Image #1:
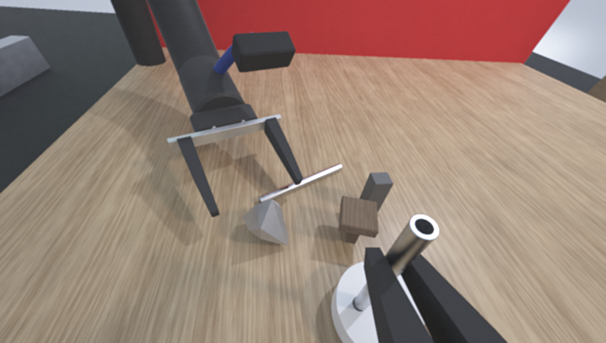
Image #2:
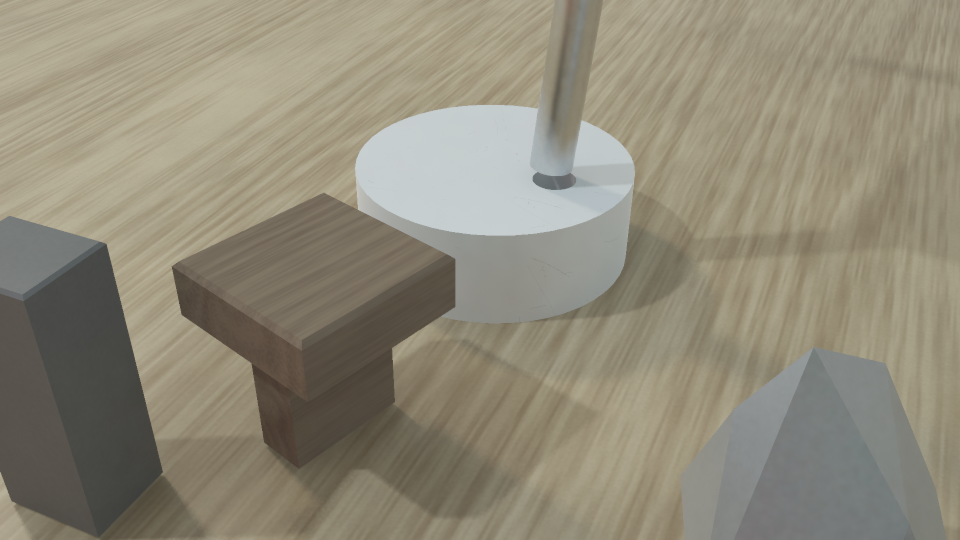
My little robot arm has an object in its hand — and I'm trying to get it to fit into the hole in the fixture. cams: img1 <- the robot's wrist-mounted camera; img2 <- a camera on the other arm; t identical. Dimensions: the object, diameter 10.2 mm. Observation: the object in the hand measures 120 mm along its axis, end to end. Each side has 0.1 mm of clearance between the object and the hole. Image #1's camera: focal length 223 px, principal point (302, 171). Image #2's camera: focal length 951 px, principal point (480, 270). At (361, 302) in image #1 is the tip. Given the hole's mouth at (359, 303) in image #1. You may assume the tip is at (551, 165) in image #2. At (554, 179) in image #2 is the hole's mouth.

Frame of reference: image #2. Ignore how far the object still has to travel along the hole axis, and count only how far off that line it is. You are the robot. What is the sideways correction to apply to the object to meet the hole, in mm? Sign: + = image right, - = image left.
+0.9 mm

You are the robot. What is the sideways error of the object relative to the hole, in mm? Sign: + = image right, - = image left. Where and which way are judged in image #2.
-0.9 mm

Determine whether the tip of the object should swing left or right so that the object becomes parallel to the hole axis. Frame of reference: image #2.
right

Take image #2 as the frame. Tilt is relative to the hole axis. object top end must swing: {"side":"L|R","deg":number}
{"side":"L","deg":6}

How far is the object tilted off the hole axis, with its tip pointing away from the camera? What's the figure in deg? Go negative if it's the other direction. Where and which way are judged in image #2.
-1

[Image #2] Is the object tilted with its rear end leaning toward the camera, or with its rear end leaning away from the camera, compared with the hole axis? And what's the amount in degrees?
away, 1°

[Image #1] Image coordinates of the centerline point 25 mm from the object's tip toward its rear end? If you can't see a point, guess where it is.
(368, 294)

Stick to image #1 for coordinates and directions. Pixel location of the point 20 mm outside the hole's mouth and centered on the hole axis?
(366, 296)

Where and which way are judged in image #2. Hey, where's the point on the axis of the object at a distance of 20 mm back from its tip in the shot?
(564, 86)

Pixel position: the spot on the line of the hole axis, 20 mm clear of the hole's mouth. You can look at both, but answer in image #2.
(559, 100)

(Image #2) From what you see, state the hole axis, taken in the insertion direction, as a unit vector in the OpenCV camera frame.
[-0.01, 0.83, 0.56]

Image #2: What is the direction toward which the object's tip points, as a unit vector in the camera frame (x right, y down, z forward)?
[-0.11, 0.83, 0.55]

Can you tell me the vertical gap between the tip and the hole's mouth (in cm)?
0.33 cm

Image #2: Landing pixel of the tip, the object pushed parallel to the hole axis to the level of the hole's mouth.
(550, 178)

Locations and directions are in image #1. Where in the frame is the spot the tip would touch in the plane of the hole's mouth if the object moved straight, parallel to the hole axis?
(360, 303)
